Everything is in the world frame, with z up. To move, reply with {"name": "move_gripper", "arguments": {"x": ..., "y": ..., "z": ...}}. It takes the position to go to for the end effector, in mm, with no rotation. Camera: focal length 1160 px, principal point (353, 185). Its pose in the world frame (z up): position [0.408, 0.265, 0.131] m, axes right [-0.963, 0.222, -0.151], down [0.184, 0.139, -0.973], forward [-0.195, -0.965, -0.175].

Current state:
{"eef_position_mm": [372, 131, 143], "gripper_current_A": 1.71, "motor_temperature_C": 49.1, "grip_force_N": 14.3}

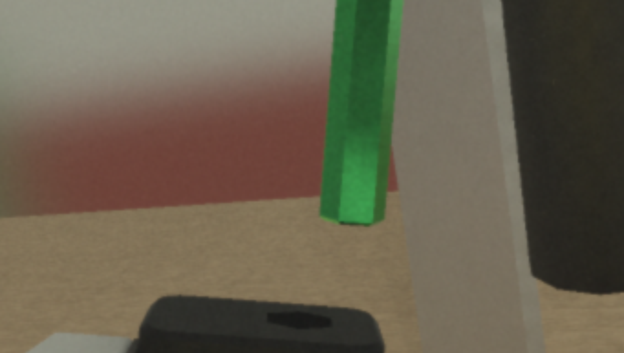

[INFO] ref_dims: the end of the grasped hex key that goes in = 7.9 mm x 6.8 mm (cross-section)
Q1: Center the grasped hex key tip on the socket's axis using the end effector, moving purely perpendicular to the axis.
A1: {"name": "move_gripper", "arguments": {"x": 379, "y": 138, "z": 145}}
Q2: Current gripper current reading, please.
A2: 1.71 A
